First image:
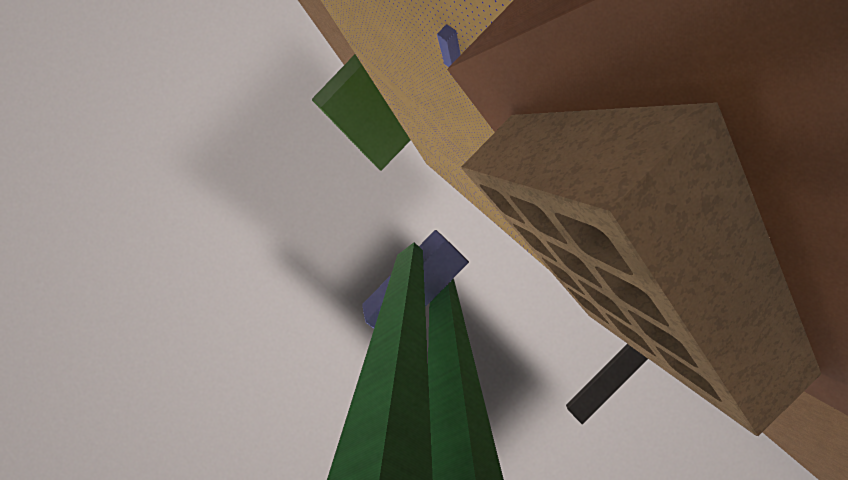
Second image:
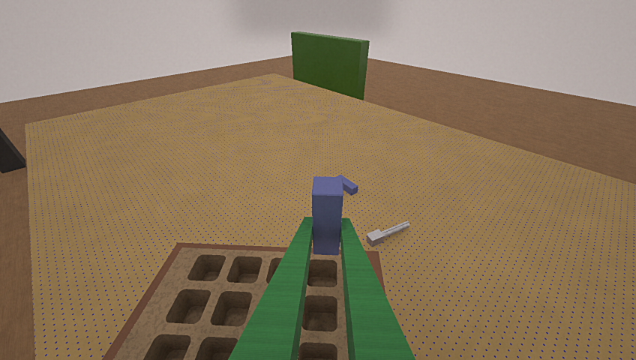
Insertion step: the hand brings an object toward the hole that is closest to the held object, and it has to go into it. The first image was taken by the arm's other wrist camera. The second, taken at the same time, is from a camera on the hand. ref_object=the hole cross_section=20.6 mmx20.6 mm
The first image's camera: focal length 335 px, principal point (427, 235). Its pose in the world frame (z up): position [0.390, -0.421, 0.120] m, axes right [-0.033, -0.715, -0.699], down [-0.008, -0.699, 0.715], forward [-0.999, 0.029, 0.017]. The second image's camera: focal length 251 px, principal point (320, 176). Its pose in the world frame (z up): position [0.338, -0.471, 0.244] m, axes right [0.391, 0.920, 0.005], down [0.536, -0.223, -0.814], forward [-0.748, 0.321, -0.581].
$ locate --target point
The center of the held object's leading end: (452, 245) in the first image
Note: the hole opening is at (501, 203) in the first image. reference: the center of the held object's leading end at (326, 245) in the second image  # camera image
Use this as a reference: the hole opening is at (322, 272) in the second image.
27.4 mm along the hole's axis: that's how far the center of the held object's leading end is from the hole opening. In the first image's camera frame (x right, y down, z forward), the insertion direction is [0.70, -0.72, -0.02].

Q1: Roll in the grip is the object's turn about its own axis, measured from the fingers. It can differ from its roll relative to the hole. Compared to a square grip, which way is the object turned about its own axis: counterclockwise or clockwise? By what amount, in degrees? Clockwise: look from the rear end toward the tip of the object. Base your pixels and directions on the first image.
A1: 0.0°

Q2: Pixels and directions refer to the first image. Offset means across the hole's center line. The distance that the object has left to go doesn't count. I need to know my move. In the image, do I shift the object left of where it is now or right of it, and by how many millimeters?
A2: Right of it, 2.6 mm

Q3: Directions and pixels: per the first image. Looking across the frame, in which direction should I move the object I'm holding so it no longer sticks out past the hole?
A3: To the right.

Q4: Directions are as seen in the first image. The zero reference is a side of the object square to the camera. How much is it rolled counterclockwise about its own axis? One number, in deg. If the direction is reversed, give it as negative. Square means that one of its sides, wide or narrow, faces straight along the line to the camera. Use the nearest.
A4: -27.7

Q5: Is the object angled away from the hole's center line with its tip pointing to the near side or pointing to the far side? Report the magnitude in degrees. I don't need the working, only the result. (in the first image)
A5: 0.0°

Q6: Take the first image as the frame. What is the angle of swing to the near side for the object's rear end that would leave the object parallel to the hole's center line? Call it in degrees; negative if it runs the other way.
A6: 0.0

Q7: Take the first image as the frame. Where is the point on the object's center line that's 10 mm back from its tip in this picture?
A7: (435, 261)

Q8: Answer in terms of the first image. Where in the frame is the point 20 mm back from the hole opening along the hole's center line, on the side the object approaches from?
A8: (468, 236)

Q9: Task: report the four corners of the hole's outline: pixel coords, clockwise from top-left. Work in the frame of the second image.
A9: (308, 259), (337, 260), (337, 287), (305, 286)

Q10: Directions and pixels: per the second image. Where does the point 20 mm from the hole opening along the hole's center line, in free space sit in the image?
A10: (322, 253)

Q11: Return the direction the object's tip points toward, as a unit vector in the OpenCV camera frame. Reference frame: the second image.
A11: [-0.01, 0.81, 0.58]

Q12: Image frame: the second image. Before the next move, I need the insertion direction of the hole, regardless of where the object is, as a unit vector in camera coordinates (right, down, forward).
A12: [-0.01, 0.81, 0.58]

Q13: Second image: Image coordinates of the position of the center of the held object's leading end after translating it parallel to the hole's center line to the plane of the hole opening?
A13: (325, 271)

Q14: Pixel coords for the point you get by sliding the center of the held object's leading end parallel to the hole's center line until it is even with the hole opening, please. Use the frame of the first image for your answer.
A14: (497, 199)
